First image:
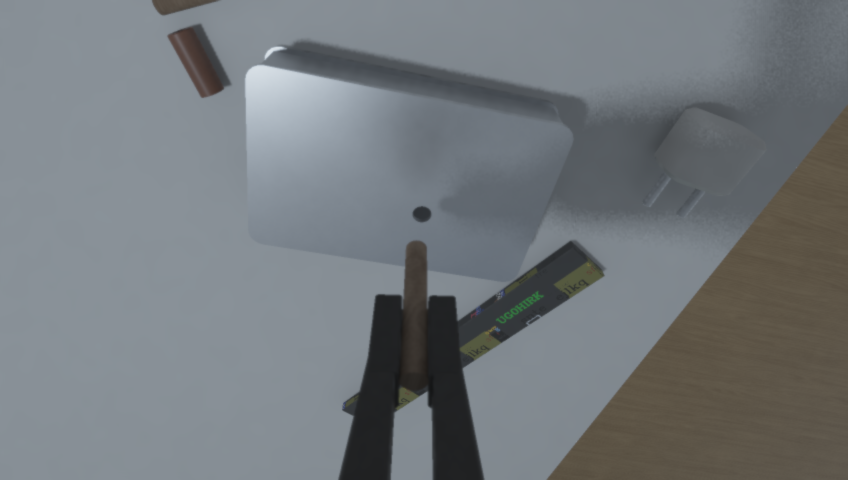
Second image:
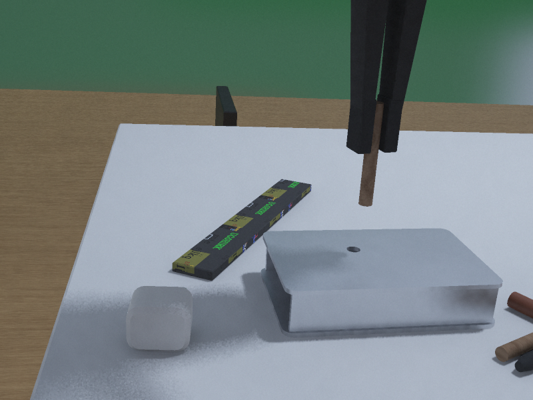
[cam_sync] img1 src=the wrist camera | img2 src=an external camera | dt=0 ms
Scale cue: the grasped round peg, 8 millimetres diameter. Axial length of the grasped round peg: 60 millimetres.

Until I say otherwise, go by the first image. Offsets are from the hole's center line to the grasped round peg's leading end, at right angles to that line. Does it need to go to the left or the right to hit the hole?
right
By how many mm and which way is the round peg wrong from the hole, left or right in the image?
2.0 mm left
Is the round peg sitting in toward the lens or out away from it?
in
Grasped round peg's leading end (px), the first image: [416, 248]
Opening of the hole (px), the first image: [421, 214]
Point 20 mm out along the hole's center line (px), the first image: [421, 241]
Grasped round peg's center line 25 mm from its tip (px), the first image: [415, 294]
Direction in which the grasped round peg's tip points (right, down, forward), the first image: [0.00, -0.59, 0.81]
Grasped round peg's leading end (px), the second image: [365, 204]
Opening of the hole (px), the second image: [353, 249]
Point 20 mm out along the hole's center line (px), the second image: [356, 218]
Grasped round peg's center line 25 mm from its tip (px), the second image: [369, 163]
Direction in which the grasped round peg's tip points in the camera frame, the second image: [-0.06, 0.94, 0.35]
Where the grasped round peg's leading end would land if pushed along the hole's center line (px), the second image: [359, 252]
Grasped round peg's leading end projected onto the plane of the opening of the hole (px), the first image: [417, 205]
